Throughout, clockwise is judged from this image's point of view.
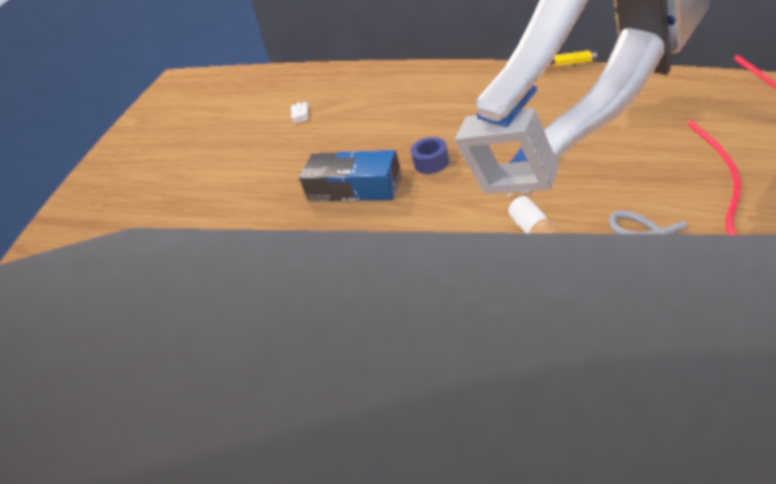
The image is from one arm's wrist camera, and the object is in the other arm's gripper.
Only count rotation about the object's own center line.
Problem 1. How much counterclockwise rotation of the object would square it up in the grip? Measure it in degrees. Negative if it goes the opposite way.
-11
